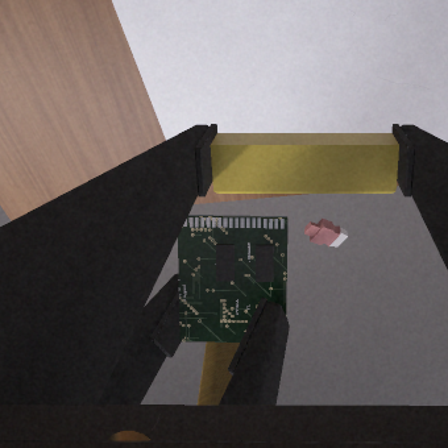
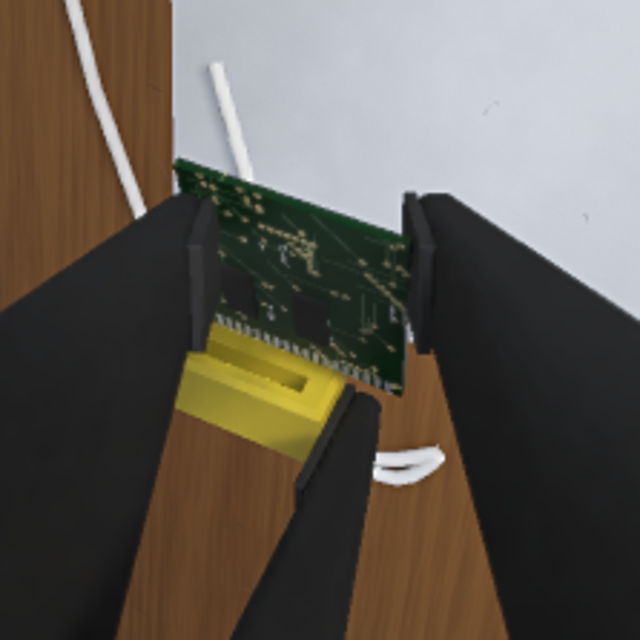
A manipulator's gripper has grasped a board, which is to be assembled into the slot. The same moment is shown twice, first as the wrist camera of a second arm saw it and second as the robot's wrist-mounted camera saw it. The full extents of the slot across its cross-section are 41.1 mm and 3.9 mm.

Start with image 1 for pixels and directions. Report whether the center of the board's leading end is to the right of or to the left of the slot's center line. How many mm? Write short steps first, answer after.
Leading end at [233, 216], slot at [292, 188]
Gap along the axis ≈ 10.5 mm
Pushed straight in, it lands at [231, 188]
Its miss has a component of 60.5 px to the left
Scale that way ≈ 2.9 px/mm
Offset = 60.5 / 2.9 = 20.9 mm
Answer: 20.9 mm left
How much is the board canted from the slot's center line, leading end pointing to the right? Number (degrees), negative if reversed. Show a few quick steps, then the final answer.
Leading end at [233, 216]
30 mm back along its center line: [233, 295]
If it were straight, that would be at [236, 287]
The difference has a component of 3.2 px to the left
At about 2.75 px/mm, that's 3.2 / 2.75 = 1.2 mm
Its tail end leans asin(1.2 / 30) = 2° that way, so its leading end points to the right
Answer: +2
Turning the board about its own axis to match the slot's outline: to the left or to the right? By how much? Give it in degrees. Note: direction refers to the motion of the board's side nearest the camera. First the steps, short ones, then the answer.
Across its leading end, its midline runs from [178, 215] to [287, 217]
Matched to the slot, that would run from [178, 214] to [287, 217]
So it's rolled about 1° to the right
Answer: 1° left
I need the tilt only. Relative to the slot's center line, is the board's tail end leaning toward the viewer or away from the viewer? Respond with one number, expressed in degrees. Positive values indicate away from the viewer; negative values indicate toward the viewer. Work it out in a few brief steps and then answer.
Leading end at [233, 216]
30 mm back along its center line: [233, 295]
If it were straight, that would be at [236, 287]
The difference has a component of 8.5 px toward the viewer
At about 1.75 px/mm, that's 8.5 / 1.75 = 4.9 mm
Its tail end leans asin(4.9 / 30) = 9° that way, so its leading end points away from the viewer
Answer: -9
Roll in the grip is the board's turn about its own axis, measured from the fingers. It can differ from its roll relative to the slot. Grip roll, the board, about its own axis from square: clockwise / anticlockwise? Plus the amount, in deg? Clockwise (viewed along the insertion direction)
25° clockwise
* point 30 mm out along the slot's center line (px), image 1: [292, 262]
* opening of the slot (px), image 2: [212, 348]
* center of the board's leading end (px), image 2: [305, 354]
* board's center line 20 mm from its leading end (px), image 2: [299, 298]
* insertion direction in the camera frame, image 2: [0.04, 0.73, 0.68]
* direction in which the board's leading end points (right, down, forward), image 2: [0.10, 0.61, 0.78]
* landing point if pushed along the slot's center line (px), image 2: [305, 388]
